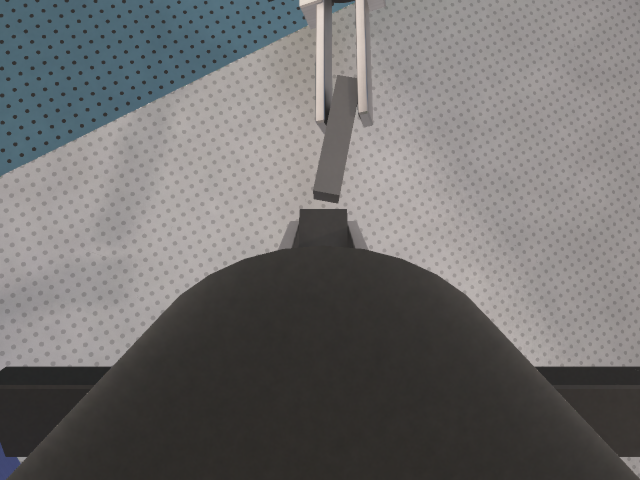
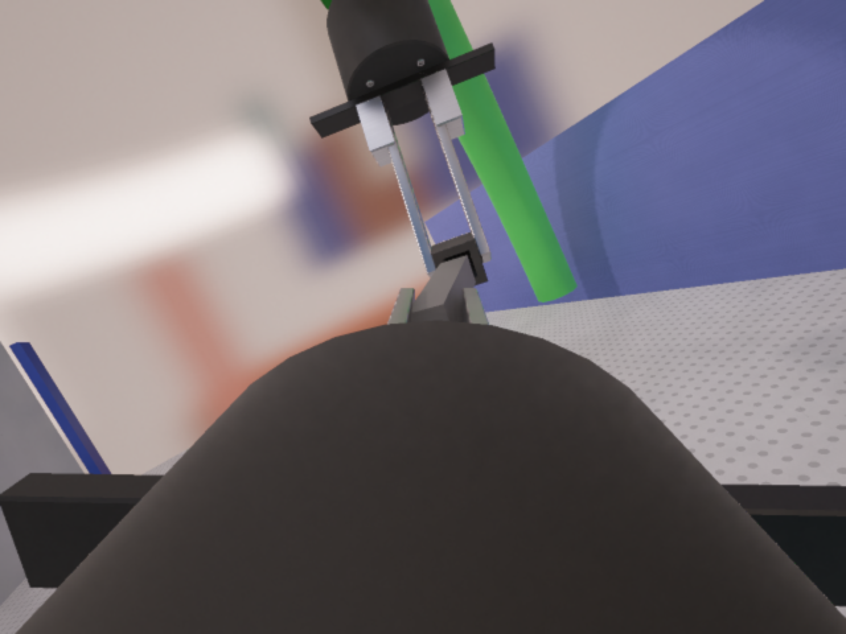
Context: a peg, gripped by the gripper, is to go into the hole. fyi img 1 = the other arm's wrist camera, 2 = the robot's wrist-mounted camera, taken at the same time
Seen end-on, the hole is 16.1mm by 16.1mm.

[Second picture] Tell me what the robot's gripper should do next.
Tilt the peg's back end 10° right and 4° up in the image, pivoting on its tip. Shift the peg 0.16 cm right and 0.05 cm up in the image. Then guide it straight in.
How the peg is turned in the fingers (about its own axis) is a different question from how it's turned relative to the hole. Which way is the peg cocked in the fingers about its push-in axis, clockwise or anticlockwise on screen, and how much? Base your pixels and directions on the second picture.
anticlockwise, 20°
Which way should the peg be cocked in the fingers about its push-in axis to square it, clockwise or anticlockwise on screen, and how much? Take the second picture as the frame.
clockwise, 20°
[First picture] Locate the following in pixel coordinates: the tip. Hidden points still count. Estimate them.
(326, 197)
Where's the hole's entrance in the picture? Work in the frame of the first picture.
(323, 215)
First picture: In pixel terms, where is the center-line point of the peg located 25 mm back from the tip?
(333, 158)
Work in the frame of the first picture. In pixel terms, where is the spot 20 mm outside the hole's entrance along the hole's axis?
(323, 182)
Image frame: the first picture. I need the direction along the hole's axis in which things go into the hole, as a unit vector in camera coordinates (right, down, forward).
[0.00, 0.98, -0.20]
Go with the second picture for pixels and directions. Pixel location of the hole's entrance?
(460, 267)
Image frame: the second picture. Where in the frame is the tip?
(458, 272)
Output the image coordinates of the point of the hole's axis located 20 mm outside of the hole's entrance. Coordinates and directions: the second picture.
(461, 275)
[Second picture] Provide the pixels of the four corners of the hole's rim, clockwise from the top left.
(441, 259), (469, 249), (477, 276), (451, 285)
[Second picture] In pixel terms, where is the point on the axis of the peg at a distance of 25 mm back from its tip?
(451, 286)
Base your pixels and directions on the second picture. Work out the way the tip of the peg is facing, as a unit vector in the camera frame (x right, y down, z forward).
[0.20, -0.35, 0.91]
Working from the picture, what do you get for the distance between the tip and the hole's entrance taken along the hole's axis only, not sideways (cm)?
1.08
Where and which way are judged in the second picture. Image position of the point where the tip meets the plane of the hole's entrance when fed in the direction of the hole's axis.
(457, 268)
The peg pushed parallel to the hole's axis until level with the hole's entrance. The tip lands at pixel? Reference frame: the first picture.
(326, 215)
